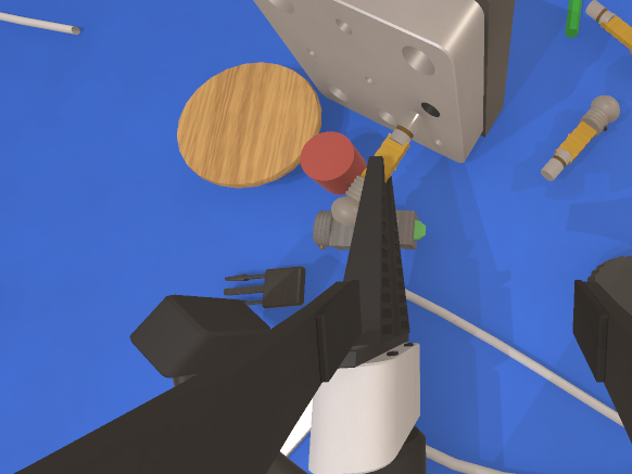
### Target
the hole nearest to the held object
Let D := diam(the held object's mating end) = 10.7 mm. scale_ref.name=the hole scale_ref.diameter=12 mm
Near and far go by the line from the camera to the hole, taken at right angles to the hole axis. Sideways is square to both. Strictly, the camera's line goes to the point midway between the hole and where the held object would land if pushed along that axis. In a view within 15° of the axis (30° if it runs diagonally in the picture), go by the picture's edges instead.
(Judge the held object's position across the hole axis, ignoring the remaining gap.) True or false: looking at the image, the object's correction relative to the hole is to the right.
True
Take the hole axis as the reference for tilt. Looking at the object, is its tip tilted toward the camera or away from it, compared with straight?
toward
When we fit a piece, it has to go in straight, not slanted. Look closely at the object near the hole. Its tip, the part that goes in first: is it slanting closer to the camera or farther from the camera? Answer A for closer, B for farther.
A
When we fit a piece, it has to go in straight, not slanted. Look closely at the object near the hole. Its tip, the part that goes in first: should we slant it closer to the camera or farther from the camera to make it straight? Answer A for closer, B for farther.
B
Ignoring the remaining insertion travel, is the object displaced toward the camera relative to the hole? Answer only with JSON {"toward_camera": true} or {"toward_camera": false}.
{"toward_camera": false}
